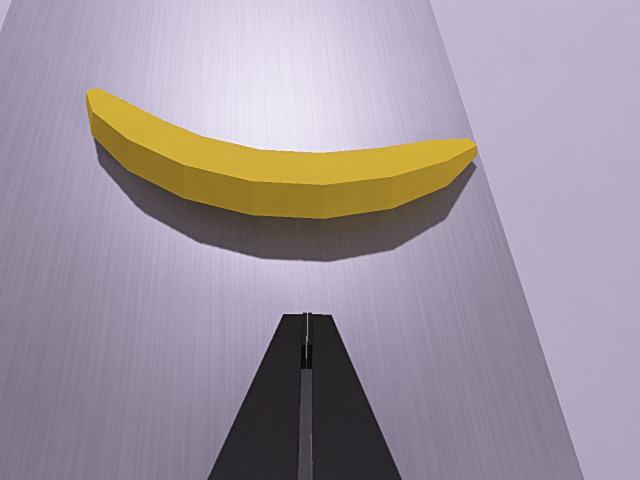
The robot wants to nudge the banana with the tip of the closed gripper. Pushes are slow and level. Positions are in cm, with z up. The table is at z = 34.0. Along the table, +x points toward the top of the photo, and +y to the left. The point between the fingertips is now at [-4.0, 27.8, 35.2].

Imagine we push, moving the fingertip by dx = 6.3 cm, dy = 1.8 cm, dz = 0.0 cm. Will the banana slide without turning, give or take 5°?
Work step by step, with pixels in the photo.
The push goes from [307, 324] to [266, 173].
In the photo, it goes mostly up.
The center of mass is at [264, 165].
The push's line passes through the center of mass.
Pushing up, through the center of mass, slides it with almost no turn.
Answer: Yes.

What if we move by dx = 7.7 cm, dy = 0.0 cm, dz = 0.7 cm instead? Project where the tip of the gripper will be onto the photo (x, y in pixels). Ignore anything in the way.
[309, 135]

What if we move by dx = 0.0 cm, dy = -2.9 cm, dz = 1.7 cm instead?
[398, 311]

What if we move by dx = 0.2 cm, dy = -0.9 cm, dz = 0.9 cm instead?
[333, 312]

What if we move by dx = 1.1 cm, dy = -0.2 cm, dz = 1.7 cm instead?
[315, 278]
